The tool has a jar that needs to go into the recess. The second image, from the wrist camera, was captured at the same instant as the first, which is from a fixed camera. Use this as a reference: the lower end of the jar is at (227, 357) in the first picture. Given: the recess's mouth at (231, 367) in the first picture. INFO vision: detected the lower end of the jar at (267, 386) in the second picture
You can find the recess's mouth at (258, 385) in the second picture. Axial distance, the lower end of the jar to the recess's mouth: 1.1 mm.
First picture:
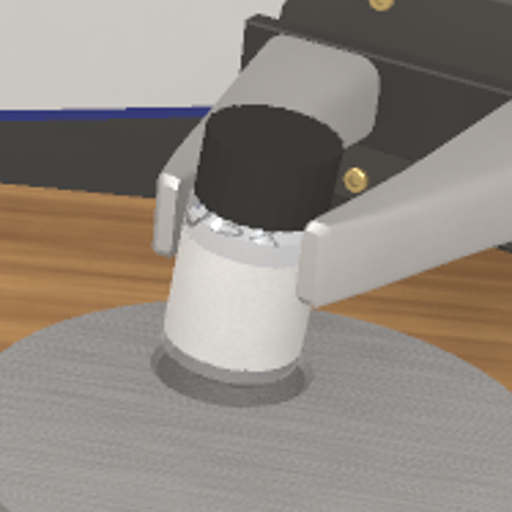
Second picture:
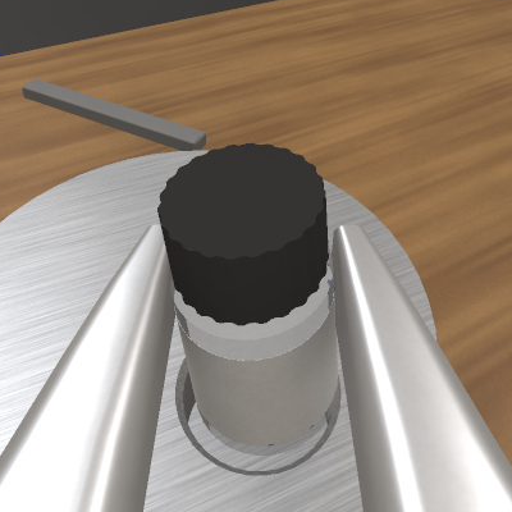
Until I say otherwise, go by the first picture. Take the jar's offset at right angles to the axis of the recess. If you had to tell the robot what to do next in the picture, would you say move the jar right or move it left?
I'd say move it right.
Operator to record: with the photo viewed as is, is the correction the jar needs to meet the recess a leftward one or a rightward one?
Rightward
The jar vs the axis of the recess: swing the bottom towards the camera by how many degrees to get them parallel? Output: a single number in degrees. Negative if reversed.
2
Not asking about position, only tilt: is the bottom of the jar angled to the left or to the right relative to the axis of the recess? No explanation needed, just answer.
left
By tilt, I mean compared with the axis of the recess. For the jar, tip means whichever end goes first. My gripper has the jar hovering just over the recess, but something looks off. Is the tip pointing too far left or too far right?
Too far left.
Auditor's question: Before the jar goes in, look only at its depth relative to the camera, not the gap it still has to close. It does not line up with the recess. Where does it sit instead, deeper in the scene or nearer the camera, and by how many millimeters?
Deeper in the scene, 1.5 mm
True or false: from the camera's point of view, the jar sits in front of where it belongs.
False
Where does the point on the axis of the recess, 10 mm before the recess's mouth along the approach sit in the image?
(237, 316)
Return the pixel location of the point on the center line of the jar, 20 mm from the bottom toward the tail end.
(249, 256)
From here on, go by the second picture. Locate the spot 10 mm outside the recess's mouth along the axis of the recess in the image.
(258, 347)
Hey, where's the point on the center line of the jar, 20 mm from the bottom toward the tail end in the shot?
(256, 306)
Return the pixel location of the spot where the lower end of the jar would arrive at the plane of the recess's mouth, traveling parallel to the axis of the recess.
(267, 390)
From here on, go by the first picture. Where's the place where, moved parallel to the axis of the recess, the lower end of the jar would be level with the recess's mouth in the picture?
(227, 362)
